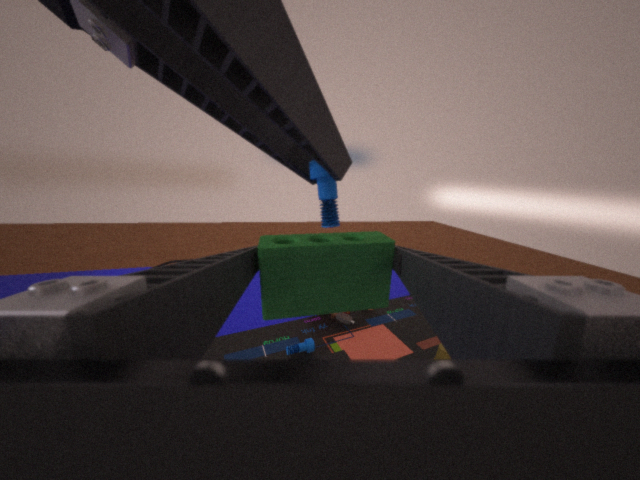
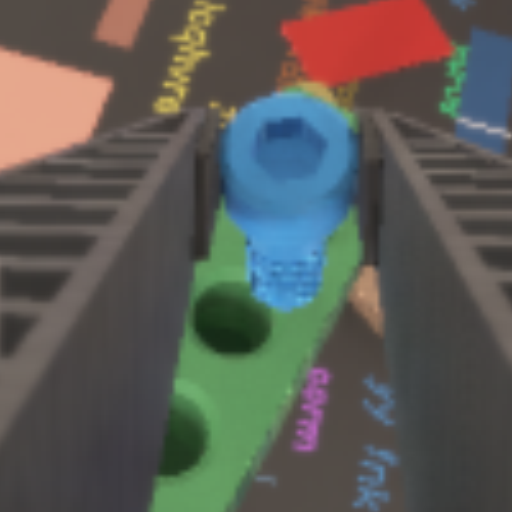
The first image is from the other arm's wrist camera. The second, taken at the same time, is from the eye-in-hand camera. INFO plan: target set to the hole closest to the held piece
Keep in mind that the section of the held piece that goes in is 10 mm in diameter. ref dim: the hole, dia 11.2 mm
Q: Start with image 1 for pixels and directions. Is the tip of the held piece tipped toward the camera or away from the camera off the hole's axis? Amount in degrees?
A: 5° toward
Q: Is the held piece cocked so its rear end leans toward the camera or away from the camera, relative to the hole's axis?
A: away
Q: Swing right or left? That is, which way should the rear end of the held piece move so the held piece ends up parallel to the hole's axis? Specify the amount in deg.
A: 6° right
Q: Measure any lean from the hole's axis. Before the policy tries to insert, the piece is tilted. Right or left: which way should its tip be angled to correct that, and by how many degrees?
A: Left, 6 degrees
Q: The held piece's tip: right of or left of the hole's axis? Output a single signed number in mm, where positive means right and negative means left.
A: 5.4
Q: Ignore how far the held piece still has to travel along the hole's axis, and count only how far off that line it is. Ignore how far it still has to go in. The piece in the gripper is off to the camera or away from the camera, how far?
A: To the camera, 3.2 mm.
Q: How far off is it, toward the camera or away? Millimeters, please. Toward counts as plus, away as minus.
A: +3.2 mm
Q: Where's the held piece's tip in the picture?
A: (330,226)
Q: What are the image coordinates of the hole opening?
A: (320,238)
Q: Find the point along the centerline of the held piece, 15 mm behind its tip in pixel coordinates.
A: (328,196)
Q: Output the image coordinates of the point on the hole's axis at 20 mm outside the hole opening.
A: (320,201)
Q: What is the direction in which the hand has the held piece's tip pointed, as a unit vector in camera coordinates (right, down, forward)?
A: [0.09, 0.98, 0.20]
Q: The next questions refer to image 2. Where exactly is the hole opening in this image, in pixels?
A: (234,313)
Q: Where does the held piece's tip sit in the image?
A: (285,275)
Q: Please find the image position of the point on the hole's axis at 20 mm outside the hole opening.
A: (253,243)
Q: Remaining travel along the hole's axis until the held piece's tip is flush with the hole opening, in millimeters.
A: 7.7 mm
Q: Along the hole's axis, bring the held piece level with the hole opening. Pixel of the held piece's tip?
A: (276,301)
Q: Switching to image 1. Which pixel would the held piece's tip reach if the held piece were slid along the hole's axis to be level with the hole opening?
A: (330,240)
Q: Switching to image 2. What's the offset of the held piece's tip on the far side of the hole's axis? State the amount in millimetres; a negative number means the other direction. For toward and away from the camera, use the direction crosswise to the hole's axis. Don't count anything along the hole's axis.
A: 3.6
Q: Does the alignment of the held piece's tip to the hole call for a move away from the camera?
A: no
